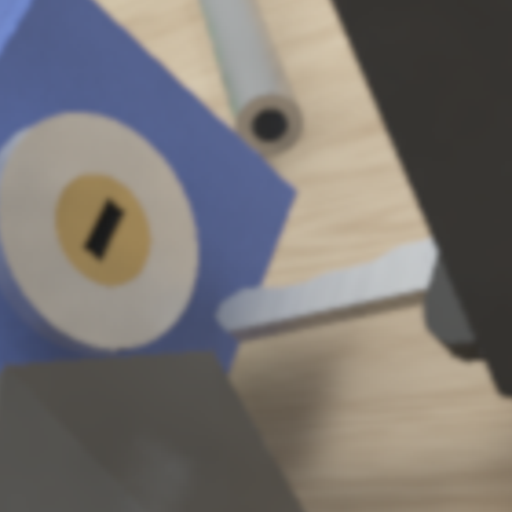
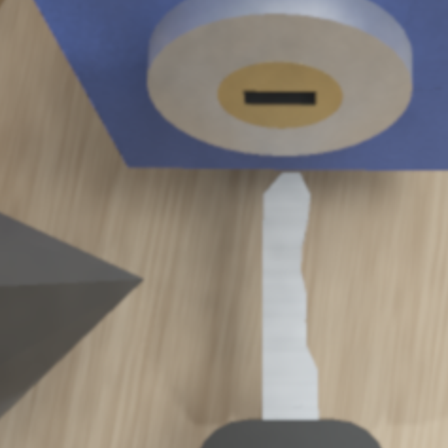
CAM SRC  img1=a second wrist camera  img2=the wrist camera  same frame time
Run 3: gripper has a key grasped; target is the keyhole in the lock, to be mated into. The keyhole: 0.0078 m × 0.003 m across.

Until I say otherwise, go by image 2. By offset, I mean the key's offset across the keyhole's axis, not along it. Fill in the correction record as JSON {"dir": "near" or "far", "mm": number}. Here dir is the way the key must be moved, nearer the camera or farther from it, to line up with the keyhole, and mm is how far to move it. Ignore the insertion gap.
{"dir": "near", "mm": 19.5}
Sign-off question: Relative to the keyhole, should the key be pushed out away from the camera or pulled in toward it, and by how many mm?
In toward the camera, 19.5 mm
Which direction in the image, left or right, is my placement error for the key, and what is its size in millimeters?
Right, 1.4 mm
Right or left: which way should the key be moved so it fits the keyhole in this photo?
left
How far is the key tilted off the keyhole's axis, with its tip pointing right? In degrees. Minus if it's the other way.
-1
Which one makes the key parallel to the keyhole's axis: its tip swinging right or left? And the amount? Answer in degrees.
right, 1 degree
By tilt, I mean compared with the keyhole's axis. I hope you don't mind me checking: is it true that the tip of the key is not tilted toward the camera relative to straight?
No
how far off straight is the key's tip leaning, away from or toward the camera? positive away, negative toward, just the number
-5°
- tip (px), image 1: (225, 316)
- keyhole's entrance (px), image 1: (104, 229)
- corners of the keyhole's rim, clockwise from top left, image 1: (107, 196), (125, 211), (101, 263), (81, 247)
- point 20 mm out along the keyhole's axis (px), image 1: (222, 183)
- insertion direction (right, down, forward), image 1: [-0.77, 0.23, 0.59]
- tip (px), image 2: (291, 176)
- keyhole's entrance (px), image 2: (280, 97)
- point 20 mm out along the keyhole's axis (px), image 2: (277, 281)
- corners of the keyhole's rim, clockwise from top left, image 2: (242, 90), (317, 90), (316, 105), (244, 104)
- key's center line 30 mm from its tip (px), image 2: (291, 398)
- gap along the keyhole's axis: 0.3 mm
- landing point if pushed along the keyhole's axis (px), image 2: (291, 174)
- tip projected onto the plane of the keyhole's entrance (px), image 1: (223, 317)
